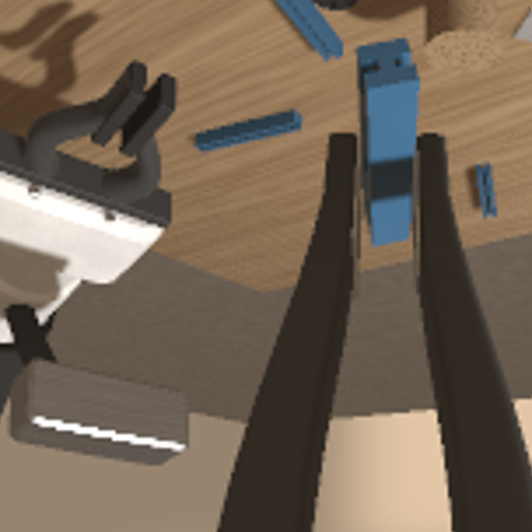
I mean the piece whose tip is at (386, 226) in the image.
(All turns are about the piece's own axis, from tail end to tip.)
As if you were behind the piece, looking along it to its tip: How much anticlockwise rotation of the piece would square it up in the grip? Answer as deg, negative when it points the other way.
-14.3
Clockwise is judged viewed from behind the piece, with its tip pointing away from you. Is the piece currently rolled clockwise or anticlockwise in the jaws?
Anticlockwise
